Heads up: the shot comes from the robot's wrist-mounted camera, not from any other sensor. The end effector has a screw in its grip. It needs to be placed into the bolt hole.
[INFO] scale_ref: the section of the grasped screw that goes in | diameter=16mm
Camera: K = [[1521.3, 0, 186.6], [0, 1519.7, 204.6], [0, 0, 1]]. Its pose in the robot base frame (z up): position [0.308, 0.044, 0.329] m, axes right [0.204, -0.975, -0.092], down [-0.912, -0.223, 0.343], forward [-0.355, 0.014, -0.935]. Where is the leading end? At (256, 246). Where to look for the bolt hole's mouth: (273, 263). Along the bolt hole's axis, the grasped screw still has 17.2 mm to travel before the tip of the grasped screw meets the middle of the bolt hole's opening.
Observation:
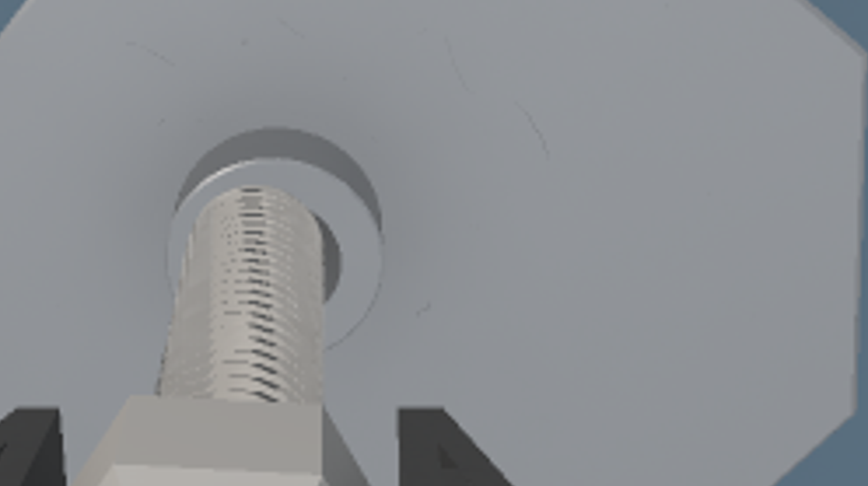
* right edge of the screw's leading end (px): (319, 253)
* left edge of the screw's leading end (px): (194, 238)
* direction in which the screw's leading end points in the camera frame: [0.09, -0.35, 0.93]
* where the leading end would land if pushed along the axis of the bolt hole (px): (263, 196)
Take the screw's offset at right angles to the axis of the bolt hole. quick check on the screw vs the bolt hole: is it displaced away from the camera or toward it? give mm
toward the camera, 9.0 mm
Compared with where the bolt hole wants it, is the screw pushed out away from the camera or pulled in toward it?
Pulled in
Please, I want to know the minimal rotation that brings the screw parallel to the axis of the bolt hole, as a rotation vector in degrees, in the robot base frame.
[0, 0, 0]
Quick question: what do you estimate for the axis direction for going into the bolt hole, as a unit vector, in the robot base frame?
[0.00, 0.00, -1.00]
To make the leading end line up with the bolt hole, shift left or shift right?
right
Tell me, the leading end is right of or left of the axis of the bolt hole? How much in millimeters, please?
left, 2.3 mm
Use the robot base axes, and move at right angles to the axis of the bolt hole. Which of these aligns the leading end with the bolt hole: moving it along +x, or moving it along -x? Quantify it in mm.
-x, 8.7 mm
